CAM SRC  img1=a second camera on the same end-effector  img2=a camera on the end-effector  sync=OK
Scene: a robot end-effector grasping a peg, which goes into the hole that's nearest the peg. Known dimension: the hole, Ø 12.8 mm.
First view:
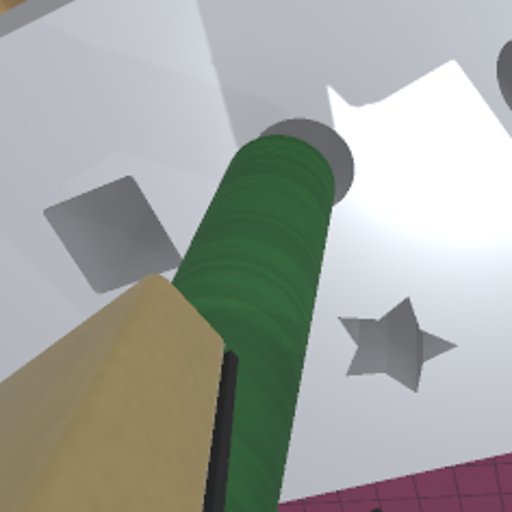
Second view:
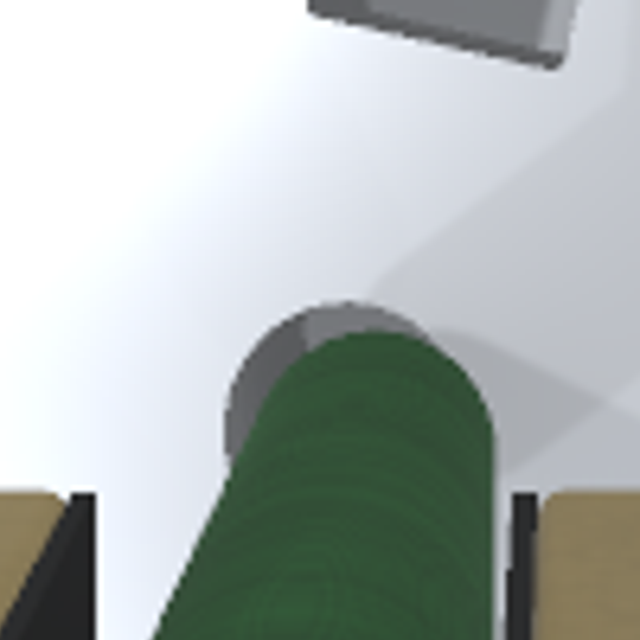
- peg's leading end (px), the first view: (280, 185)
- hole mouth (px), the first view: (301, 167)
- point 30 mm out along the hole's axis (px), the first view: (259, 317)
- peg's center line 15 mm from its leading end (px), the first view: (258, 252)
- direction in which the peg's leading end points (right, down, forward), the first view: [0.16, -0.41, 0.90]
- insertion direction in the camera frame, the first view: [0.17, -0.45, 0.88]
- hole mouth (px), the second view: (344, 428)
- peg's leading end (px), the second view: (373, 458)
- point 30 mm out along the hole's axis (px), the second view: (274, 558)
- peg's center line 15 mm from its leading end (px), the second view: (355, 537)
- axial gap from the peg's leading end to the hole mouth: 8.3 mm
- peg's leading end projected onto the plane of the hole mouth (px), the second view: (386, 428)
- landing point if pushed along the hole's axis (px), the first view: (290, 153)

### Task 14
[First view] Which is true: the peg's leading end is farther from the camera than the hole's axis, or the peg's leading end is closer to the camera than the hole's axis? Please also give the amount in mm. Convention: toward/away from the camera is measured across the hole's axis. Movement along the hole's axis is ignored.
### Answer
1.3 mm closer

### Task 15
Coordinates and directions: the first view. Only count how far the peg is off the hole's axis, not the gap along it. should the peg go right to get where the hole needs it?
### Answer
yes

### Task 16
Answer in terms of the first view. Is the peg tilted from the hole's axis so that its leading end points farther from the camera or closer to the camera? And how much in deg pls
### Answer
3 degrees farther

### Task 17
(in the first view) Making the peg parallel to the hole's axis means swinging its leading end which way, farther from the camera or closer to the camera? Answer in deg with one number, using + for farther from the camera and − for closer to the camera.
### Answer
-3
